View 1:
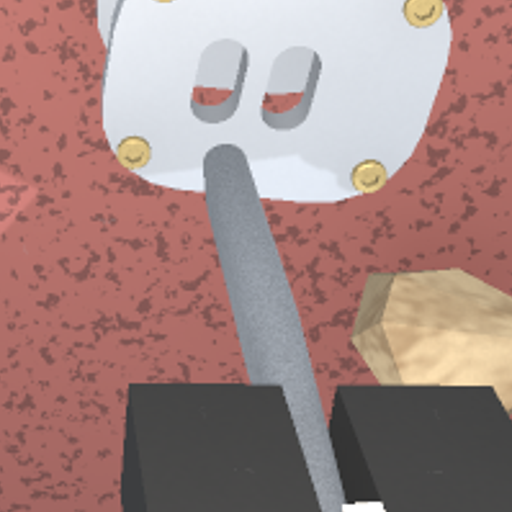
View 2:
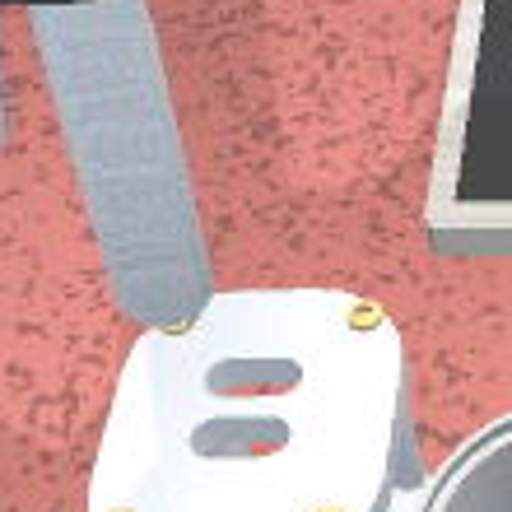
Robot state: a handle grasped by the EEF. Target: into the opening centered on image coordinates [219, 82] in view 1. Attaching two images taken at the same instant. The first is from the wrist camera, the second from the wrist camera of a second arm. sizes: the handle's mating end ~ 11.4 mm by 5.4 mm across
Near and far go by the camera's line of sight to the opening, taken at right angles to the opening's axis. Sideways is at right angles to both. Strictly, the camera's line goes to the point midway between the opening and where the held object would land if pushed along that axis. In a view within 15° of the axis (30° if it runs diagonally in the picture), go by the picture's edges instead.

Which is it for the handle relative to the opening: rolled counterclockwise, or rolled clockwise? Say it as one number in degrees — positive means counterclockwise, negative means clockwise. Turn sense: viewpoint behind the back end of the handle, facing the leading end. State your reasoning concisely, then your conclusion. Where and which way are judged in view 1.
Across its leading end, its midline runs from [209, 173] to [235, 170]
Matched to the opening, that would run from [210, 170] to [235, 173]
So it's rolled about 16° counterclockwise
So: 16
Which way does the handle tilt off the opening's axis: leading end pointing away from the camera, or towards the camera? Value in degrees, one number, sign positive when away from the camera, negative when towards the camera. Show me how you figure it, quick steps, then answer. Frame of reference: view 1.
Leading end at [222, 171]
50 mm back along its center line: [284, 385]
If it were straight, that would be at [274, 423]
The difference has a component of 34.7 px towards the camera
At about 7.77 px/mm, that's 34.7 / 7.77 = 4.5 mm
Its back end leans asin(4.5 / 50) = 5° that way, so its leading end points away from the camera
So: 5
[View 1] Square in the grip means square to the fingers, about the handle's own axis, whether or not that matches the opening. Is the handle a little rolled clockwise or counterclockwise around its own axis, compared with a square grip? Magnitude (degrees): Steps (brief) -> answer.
Across its leading end, its midline runs from [209, 173] to [235, 170]
Square in the fingers, that would run from [209, 171] to [235, 172]
So it's rolled about 10° counterclockwise
So: Counterclockwise, 10°
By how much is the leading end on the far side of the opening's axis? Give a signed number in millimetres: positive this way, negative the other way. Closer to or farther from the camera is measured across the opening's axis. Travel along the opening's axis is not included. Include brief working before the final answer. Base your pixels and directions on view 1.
View 1: leading end at [222, 171], opening at [219, 82]
View 2: leading end at [171, 316], opening at [253, 377]
Let g be the gap along the axis, d the offset away from view 1's camera, and s the offset to the right in view 1
s ≈ -2.0 mm
In view 1 it looks 11.4 mm out along the axis: 0.45 g + 0.89 d + 0.01 s = 11.4
In view 2 it looks 10.2 mm out along the axis: 0.68 g + 0.03 d - 0.73 s = 10.2
Solving: g = 12.6 mm, d = 6.5 mm
So: 6.5
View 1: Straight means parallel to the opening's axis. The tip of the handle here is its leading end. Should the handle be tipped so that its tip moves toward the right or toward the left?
Its tip should move toward the right.
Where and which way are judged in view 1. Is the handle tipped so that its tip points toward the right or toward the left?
Its tip points toward the left.
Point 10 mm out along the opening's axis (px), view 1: [226, 116]
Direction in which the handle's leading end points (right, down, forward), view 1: [0.08, -0.52, 0.85]
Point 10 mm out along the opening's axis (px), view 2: [233, 324]
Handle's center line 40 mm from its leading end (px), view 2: [100, 52]
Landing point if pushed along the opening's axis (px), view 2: [199, 381]
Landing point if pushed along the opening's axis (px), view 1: [213, 127]
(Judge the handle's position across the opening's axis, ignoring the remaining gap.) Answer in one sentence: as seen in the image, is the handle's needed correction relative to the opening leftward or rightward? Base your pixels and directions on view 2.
Its needed correction is rightward.
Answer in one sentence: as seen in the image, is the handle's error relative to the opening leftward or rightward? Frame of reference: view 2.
Its error is leftward.
